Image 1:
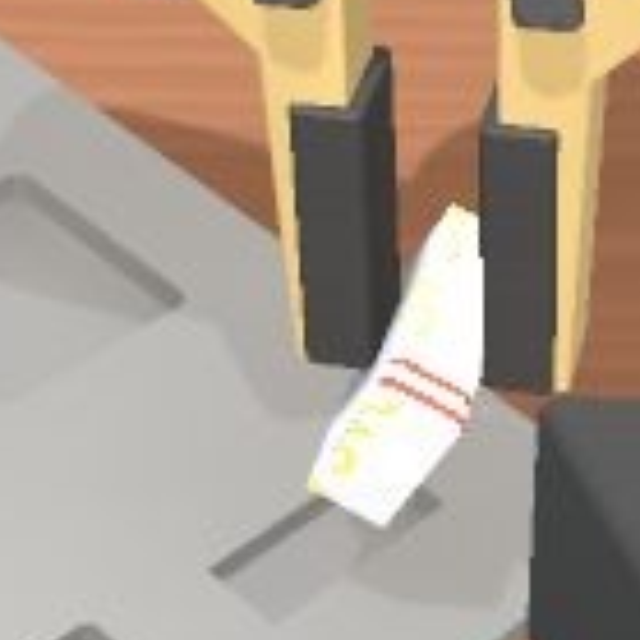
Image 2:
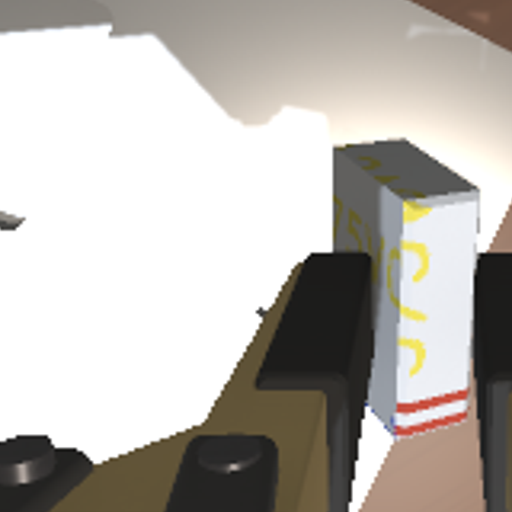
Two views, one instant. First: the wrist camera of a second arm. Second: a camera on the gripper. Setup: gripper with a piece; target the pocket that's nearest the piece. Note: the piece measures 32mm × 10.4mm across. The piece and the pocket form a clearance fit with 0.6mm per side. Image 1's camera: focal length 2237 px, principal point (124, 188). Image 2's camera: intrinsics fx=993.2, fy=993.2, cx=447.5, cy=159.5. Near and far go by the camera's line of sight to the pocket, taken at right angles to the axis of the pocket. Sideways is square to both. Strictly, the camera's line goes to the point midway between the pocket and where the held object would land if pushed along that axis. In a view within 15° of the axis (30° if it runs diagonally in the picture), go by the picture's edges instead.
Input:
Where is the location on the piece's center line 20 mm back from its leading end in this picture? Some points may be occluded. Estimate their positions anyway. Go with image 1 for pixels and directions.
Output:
(447, 325)
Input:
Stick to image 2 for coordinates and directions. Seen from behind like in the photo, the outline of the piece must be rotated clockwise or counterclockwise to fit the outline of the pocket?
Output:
clockwise
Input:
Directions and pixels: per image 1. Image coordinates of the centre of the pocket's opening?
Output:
(329, 535)
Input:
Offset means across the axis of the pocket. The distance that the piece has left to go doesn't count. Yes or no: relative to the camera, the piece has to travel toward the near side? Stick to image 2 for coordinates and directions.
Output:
No
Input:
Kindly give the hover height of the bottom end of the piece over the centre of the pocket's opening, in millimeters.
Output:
19.5 mm
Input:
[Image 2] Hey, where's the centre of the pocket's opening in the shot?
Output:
(332, 235)
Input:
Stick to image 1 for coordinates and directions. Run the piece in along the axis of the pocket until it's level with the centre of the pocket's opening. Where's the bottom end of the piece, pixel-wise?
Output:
(351, 522)
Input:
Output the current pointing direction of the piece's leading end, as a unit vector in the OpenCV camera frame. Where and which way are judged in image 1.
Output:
[-0.32, 0.60, 0.74]
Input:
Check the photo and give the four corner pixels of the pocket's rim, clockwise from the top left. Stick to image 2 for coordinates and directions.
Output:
(344, 126), (410, 156), (321, 339), (254, 314)
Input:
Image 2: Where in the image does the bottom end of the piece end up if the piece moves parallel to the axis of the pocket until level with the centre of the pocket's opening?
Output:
(345, 213)
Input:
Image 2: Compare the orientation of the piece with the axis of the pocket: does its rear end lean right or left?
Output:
right
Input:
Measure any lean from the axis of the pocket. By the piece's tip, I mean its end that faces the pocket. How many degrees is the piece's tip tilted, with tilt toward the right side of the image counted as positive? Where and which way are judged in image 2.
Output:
-11.1°
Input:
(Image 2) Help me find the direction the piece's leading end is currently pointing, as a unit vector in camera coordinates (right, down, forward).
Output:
[-0.48, -0.31, 0.82]
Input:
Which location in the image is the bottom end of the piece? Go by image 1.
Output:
(379, 415)
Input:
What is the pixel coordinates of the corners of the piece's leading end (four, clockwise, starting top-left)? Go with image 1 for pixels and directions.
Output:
(383, 315), (441, 347), (375, 522), (312, 488)
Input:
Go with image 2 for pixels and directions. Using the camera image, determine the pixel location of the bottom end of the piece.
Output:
(363, 248)
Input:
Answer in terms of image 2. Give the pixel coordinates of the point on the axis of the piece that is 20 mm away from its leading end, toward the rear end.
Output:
(429, 310)
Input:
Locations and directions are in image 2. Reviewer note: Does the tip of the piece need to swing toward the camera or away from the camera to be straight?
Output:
The tip needs to swing 12.6° away from the camera.
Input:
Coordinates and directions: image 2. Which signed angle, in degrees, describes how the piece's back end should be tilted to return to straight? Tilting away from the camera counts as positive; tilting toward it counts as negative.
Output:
-12.6°
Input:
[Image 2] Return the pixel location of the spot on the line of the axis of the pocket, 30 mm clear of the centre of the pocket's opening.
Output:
(360, 299)
